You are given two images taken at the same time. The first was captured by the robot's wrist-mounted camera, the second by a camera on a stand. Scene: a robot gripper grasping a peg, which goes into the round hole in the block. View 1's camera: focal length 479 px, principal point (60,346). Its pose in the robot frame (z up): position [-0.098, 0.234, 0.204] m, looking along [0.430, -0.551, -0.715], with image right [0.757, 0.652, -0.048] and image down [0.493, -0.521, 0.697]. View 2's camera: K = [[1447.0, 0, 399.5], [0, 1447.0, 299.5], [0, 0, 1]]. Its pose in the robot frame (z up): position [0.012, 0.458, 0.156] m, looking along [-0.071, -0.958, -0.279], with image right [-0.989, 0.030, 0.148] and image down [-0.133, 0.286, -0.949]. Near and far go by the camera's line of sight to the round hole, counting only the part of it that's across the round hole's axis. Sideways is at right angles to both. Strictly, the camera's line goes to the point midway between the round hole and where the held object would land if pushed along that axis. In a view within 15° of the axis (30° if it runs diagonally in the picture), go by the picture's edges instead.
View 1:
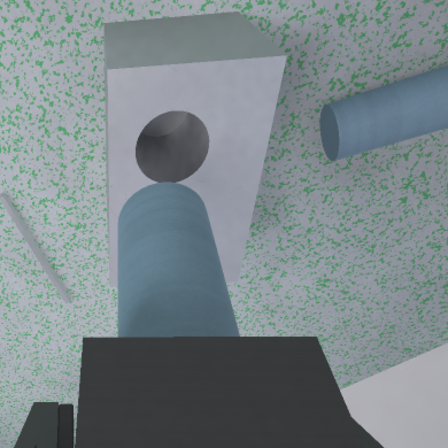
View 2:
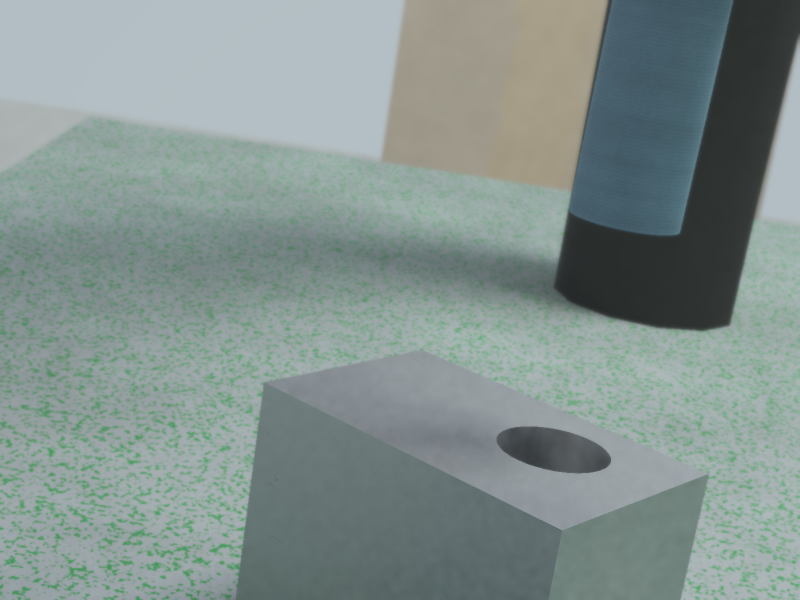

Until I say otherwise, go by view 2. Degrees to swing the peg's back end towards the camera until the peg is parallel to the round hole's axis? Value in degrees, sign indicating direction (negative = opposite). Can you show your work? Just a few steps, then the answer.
If it were straight, the peg would be seen about 78° from end-on
It's seen about 80° from end-on
Its back end leans 80 - 78 = 2° farther from the camera, so its leading end points closer to the camera
Final answer: 2
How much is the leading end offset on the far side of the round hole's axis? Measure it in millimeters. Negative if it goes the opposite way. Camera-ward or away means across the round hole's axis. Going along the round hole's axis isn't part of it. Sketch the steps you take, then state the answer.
View 2: leading end at (624,220), round hole at (553,449)
View 1: leading end at (161,223), round hole at (171,148)
Let g be the gap along the axis, d the offset away from view 2's camera, and s the offset to the right in view 2
s ≈ 4.6 mm
In view 2 it looks 43.3 mm out along the axis: 0.93 g + 0.36 d = 43.3
In view 1 it looks -6.8 mm across the axis (right is positive): -0.98 d - 0.22 s = -6.8
Solving: g = 44.3 mm, d = 5.9 mm
Final answer: 5.9
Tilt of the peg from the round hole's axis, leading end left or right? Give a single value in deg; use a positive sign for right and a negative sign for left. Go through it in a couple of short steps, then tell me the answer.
Leading end at (624,220)
30 mm back along its center line: (659,56)
If it were straight, that would be at (656,56)
The difference has a component of 3.3 px right
At about 5.72 px/mm, that's 3.3 / 5.72 = 0.6 mm
Its back end leans asin(0.6 / 30) = 1° that way, so its leading end points left
Final answer: -1
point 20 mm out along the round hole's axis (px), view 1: (180,178)
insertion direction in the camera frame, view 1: [0.05, -0.70, 0.72]
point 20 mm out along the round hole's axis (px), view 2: (573,348)
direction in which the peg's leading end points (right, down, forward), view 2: [-0.17, 0.95, 0.25]
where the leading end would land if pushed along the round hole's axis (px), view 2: (579,443)
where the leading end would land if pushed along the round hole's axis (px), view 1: (146,148)
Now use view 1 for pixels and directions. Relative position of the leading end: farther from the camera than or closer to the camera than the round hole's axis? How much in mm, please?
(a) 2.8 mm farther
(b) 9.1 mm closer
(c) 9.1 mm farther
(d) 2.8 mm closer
d
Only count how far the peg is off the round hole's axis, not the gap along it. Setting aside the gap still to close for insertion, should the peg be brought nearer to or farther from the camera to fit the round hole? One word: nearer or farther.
farther
